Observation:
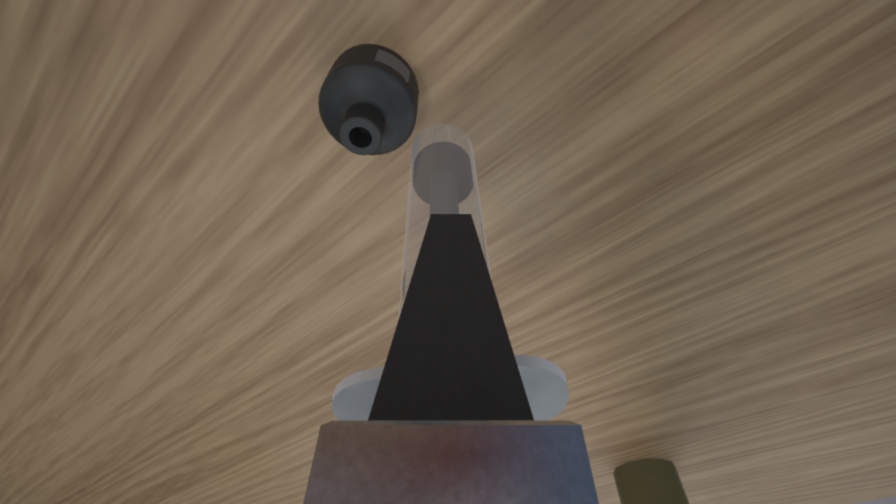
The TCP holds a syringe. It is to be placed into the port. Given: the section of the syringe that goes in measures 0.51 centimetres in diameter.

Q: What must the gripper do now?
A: Move the syringe 22 mm left and 11 mm away from the camera. Then push it straight in.
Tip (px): (441, 130)
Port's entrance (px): (360, 137)
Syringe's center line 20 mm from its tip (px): (442, 170)
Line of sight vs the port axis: 31°
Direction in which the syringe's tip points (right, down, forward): [-0.03, -0.67, 0.74]
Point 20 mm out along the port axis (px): (348, 176)
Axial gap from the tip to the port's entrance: 7 mm
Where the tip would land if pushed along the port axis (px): (441, 118)
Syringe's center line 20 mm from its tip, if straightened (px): (441, 172)
